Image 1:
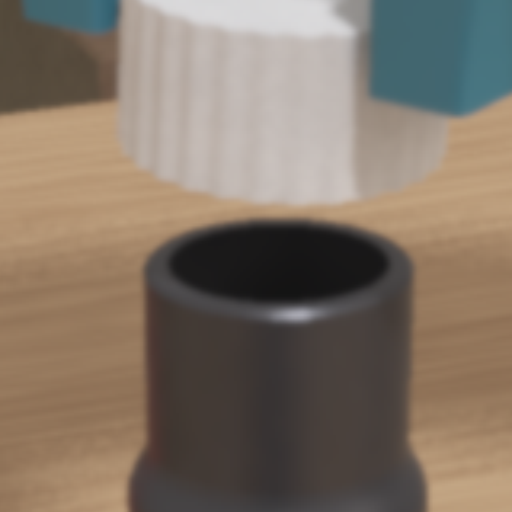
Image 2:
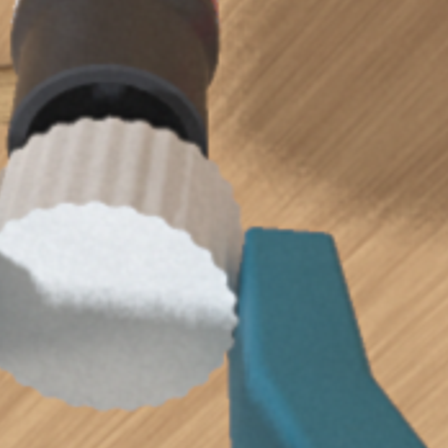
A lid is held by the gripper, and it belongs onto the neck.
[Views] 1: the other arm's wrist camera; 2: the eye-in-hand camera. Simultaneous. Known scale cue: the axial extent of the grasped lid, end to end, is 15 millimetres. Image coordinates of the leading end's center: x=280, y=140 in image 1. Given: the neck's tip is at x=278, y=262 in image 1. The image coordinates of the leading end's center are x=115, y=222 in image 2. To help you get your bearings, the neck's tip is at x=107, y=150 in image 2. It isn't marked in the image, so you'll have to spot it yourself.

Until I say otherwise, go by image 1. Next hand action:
Swing the lid's rear end 3° left and 3° to the far side, pivoting on its leading end. Shift the lid 2.6 mm to the near side. Then push it straight on.
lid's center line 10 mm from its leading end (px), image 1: x=287, y=34
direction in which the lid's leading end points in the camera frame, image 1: [-0.01, 0.88, 0.48]
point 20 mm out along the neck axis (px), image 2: x=99, y=261
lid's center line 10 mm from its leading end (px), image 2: x=104, y=280
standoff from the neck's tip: 10.7 mm
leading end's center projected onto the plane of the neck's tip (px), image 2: x=118, y=166
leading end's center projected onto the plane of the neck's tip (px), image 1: x=279, y=251
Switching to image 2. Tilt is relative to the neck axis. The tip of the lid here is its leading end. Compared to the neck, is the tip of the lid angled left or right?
Right.
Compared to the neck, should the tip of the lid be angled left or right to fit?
Left.
